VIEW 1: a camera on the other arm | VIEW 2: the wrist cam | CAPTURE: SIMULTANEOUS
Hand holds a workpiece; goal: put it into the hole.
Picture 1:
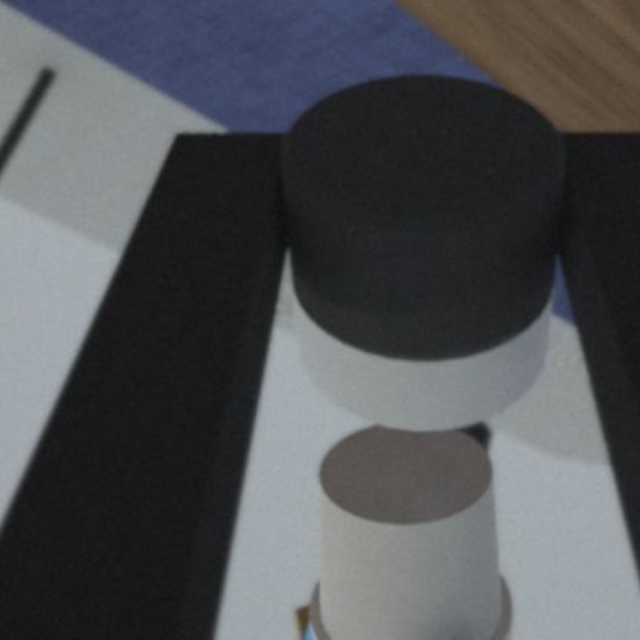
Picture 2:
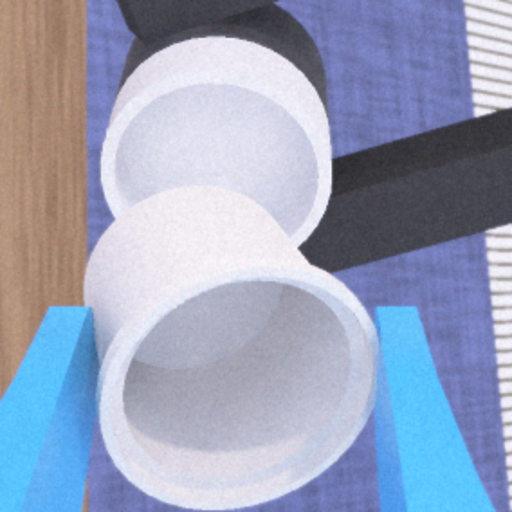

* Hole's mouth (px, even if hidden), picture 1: (421,329)
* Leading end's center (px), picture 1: (405,467)
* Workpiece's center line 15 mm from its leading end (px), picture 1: (409,568)
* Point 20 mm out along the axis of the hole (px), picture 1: (421,445)
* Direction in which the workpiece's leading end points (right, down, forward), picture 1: [-0.04, -0.98, -0.18]
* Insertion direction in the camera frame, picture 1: [-0.02, -0.88, -0.48]
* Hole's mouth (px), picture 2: (216,178)
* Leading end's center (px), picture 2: (189,282)
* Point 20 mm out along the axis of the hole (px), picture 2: (207,266)
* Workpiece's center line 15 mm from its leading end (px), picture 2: (226,356)
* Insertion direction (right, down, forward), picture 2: [0.00, -0.63, 0.78]
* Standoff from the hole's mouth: 25.6 mm
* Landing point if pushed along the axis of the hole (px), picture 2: (203,166)
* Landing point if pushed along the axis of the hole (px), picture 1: (404,322)

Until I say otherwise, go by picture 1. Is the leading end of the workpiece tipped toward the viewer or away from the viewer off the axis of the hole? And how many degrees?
18° away

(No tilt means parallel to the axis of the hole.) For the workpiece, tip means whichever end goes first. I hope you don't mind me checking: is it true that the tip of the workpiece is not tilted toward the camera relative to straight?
Yes

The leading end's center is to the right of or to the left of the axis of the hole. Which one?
Left

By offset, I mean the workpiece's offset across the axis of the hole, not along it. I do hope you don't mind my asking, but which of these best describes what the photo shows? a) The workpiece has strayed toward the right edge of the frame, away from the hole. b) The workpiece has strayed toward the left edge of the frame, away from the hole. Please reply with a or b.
b

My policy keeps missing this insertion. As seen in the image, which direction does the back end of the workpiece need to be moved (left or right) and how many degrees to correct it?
Left, 2 degrees

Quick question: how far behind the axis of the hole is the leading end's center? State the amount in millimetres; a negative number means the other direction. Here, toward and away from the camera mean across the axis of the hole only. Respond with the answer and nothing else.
+1.1

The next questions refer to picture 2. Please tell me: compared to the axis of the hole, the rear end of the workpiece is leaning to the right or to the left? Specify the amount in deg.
17° right

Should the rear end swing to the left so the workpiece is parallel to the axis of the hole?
Yes
